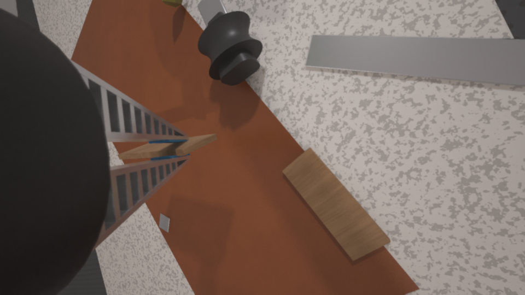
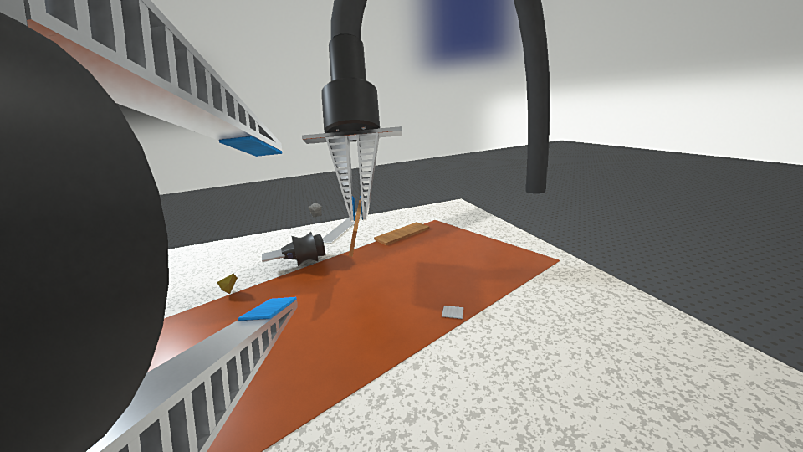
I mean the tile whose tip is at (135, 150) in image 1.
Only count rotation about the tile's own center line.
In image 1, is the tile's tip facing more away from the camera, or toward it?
Away
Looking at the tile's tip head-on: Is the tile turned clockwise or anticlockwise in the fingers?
Clockwise
